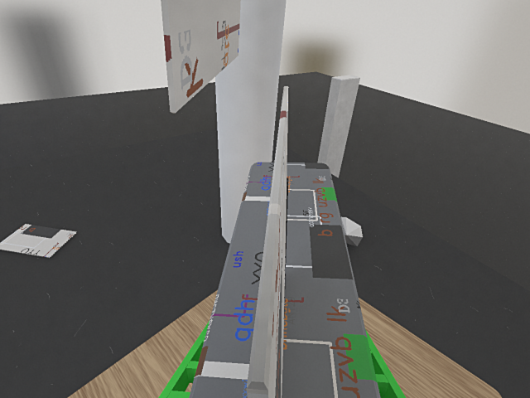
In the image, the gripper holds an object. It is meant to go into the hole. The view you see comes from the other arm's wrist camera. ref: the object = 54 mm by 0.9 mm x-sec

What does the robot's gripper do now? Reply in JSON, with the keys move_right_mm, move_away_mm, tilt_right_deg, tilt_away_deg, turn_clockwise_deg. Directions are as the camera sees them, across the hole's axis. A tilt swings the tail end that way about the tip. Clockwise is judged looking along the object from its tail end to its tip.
{"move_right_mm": 18.7, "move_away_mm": 15.3, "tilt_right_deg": -7, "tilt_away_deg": 2, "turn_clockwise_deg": -2}

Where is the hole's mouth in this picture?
(285, 213)

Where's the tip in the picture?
(215, 75)

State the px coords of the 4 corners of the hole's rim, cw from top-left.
(285, 179), (288, 179), (285, 264), (281, 264)

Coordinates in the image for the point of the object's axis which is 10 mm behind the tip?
(215, 26)

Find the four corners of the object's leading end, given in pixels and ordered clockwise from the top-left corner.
(173, 110), (234, 56), (237, 57), (178, 111)

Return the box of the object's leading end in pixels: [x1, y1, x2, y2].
[173, 56, 237, 111]

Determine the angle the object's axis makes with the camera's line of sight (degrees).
77°

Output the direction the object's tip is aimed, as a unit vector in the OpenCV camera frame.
[-0.10, 0.81, 0.57]

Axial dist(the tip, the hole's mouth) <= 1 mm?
No

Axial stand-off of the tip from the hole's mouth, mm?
51.4 mm

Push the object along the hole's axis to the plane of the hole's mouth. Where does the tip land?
(233, 243)

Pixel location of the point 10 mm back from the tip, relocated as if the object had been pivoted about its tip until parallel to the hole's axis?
(209, 26)
